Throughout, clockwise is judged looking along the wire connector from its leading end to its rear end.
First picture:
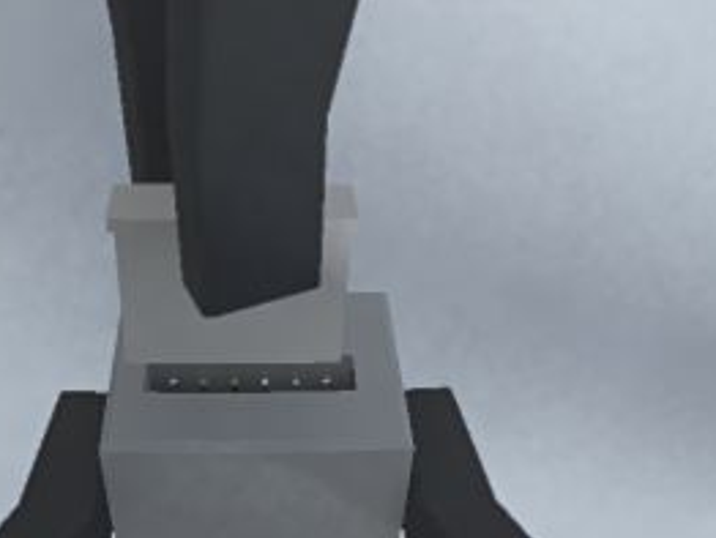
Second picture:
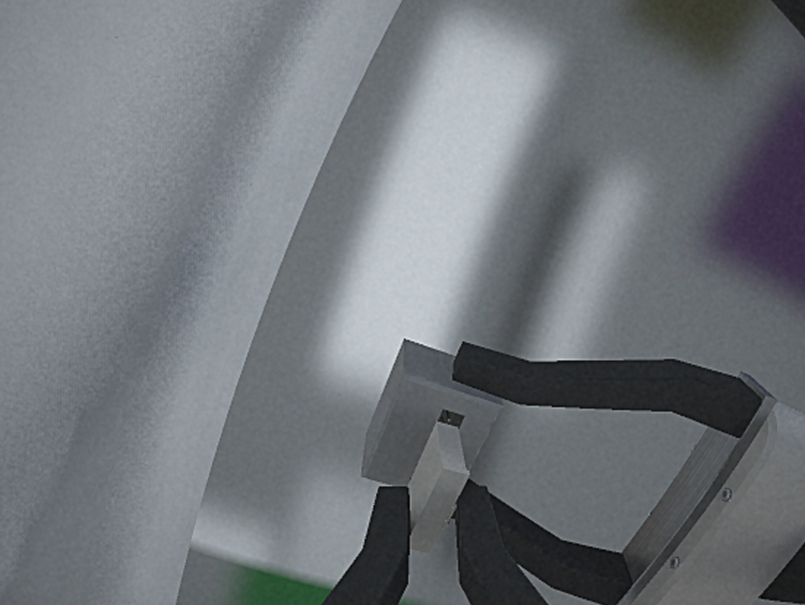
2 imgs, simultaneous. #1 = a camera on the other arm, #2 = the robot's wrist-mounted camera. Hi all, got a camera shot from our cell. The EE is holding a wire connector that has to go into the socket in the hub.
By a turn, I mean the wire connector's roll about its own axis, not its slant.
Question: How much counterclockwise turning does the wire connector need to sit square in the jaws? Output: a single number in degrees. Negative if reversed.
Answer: -21.1
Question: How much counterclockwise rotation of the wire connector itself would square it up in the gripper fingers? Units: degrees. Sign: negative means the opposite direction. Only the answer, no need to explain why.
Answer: -21.1
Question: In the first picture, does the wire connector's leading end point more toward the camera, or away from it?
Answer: away
